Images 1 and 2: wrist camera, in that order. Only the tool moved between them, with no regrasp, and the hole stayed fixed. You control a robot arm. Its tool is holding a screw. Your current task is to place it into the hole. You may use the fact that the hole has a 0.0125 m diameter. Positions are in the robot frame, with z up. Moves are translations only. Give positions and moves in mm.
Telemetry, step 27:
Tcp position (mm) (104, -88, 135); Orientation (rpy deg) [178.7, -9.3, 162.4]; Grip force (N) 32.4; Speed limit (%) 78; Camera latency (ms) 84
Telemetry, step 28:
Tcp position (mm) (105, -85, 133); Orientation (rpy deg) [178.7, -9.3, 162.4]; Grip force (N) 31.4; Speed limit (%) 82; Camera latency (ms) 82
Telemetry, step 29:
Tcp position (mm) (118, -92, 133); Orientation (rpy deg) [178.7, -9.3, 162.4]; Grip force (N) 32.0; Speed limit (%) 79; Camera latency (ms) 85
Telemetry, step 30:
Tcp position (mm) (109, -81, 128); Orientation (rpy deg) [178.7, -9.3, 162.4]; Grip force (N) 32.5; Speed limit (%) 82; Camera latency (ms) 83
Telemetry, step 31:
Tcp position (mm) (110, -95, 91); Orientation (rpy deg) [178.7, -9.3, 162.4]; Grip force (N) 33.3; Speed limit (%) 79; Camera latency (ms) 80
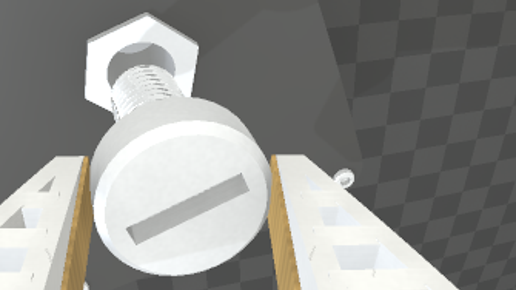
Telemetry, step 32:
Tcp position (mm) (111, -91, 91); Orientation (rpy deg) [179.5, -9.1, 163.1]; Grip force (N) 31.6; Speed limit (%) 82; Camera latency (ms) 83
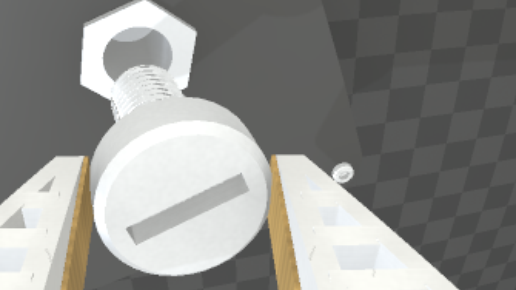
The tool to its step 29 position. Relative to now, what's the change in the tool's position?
(7, -1, 42)
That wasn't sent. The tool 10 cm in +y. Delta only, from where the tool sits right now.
(0, 100, 0)
